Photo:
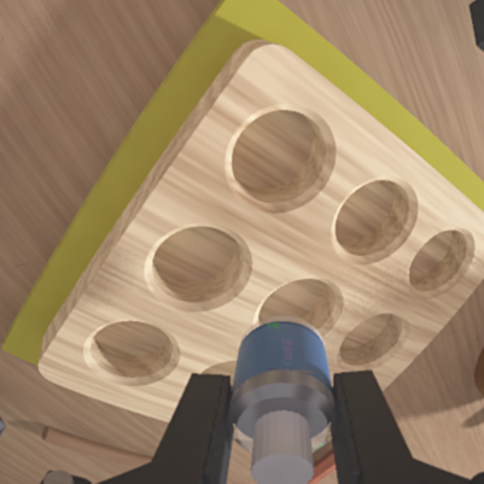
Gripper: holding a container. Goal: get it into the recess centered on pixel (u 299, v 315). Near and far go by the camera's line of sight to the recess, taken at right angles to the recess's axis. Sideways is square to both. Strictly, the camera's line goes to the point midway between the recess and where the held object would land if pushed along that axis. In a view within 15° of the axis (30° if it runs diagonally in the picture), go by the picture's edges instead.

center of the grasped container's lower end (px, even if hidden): [281, 347]
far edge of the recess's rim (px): [310, 339]
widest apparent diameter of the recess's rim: 82 px
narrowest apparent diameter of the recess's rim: 56 px
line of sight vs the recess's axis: 46°
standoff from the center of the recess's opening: 17 mm
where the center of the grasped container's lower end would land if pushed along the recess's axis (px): [263, 307]
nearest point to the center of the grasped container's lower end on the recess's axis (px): [320, 354]
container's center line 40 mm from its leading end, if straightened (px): [341, 475]
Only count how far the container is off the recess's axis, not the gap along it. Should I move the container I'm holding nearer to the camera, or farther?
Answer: I should move it farther.
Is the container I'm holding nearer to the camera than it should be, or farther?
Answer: It's nearer than it should be.
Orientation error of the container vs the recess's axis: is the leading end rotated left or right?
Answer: right
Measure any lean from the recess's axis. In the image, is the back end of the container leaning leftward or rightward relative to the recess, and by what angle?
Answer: Leftward, 11°
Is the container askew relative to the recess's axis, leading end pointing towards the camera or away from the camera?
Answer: away
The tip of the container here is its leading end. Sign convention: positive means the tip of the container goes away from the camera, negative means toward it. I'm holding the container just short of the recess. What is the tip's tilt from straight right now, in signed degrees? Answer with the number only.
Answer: 19
